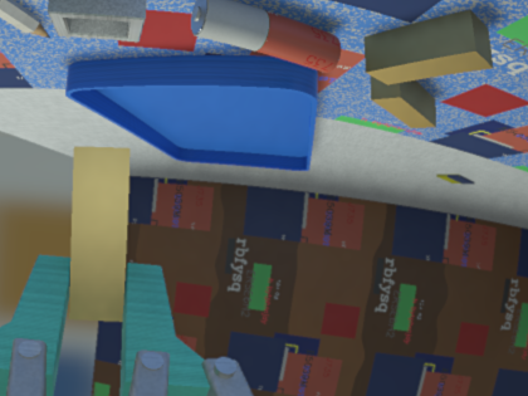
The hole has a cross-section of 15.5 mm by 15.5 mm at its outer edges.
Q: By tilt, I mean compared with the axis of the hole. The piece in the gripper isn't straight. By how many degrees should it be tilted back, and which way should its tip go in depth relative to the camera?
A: 4°, tip toward the camera
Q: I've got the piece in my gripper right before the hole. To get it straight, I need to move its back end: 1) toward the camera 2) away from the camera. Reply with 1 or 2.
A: 2
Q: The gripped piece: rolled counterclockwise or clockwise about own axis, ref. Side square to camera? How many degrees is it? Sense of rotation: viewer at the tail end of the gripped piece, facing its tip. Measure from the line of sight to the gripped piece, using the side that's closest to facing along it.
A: 1° counterclockwise
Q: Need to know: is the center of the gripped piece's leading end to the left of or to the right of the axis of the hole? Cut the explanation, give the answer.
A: right
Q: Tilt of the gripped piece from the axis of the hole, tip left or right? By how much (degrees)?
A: 3° left
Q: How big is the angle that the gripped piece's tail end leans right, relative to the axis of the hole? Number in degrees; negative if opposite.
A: 3
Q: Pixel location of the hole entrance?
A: [97, 28]
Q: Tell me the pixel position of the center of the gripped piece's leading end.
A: [102, 149]
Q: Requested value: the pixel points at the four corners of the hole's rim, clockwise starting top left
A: [64, 18], [128, 22], [126, 38], [69, 34]
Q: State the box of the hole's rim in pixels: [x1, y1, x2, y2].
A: [64, 18, 128, 38]
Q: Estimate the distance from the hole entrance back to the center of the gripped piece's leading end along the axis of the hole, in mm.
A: 32.2
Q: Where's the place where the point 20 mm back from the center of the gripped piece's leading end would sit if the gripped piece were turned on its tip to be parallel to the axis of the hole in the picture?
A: [95, 225]
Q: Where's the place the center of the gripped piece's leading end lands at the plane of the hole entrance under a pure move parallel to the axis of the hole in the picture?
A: [112, 29]
